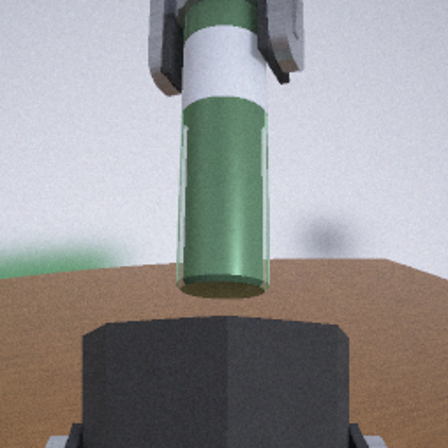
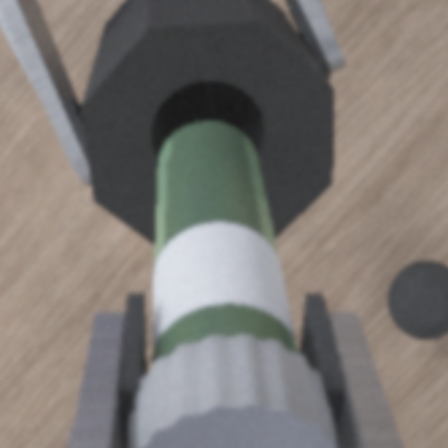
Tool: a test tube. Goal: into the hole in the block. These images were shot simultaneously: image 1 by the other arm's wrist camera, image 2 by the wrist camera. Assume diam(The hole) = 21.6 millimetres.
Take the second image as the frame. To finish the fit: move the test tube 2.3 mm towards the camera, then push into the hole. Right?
Yes. It's already straight, so go ahead.
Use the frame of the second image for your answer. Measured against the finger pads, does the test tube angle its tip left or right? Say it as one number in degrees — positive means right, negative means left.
-1
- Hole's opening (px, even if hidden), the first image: (214, 333)
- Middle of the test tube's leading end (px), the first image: (222, 290)
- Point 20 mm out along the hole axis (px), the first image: (214, 228)
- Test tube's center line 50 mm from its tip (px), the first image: (224, 70)
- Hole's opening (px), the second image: (208, 135)
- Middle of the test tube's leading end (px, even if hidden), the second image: (208, 164)
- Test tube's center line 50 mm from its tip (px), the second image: (222, 333)
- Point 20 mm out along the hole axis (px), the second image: (215, 178)
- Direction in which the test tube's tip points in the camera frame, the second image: [-0.02, -0.55, 0.83]
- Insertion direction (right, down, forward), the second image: [-0.03, -0.53, 0.85]
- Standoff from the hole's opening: 8.4 mm
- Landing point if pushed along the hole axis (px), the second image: (205, 147)
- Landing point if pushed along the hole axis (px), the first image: (222, 334)
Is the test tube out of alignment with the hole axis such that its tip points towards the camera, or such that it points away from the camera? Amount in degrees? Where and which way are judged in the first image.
Towards, 1 degree
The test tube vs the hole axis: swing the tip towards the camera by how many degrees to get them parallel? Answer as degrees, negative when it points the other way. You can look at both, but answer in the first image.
-1
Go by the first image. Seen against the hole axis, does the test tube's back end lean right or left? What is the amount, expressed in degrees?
Right, 1 degree
